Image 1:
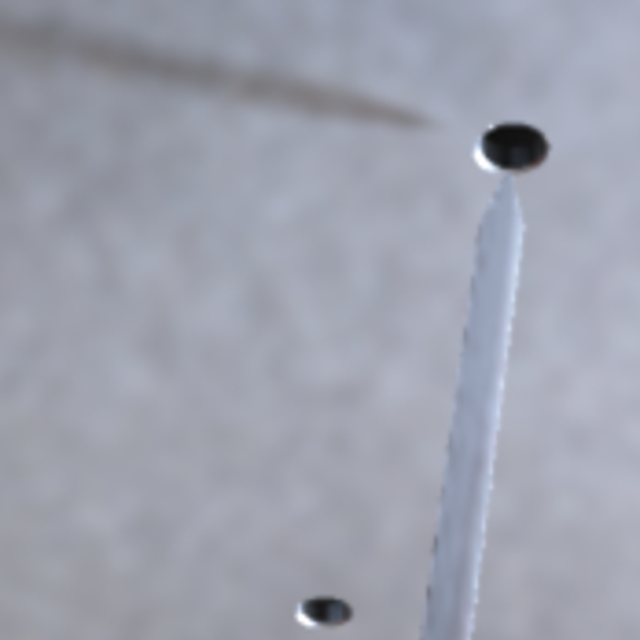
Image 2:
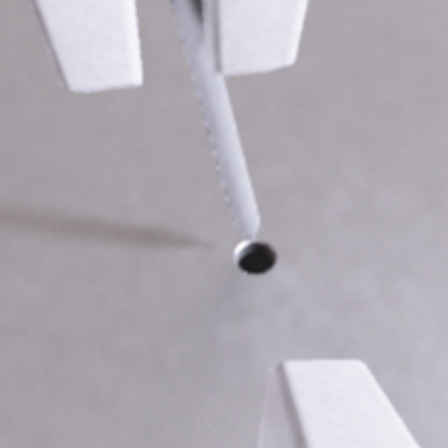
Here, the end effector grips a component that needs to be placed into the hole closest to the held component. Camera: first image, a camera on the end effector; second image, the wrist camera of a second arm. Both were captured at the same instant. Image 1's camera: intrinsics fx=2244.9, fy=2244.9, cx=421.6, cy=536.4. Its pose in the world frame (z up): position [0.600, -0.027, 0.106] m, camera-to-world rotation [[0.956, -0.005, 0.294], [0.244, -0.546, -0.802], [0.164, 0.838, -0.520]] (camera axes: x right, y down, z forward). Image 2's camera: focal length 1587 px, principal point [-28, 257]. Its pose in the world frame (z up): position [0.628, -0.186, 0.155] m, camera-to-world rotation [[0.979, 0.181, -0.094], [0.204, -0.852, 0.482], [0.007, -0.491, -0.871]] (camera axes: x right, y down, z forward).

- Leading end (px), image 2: [251, 239]
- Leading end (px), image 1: [508, 174]
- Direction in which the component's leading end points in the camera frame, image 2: [0.28, 0.46, 0.84]
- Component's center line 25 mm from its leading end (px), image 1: [453, 583]
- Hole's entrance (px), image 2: [255, 257]
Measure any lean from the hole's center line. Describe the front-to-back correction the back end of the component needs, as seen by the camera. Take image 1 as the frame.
Leaning toward the camera
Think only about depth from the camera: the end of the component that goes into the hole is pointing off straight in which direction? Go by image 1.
Toward the camera
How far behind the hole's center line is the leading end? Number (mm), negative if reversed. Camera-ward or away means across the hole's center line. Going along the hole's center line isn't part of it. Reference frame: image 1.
-1
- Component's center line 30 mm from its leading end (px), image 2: [200, 51]
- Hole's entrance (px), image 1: [512, 149]
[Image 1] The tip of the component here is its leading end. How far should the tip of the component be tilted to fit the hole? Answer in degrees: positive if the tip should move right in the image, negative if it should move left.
-8°
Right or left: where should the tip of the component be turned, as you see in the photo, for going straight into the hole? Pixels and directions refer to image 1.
left
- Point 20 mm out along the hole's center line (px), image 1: [525, 454]
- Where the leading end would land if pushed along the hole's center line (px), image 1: [506, 142]
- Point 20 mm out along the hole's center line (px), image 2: [256, 131]
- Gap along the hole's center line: 2 mm
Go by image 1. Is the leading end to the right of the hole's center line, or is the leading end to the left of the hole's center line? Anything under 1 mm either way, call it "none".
none
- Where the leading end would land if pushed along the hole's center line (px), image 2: [251, 253]
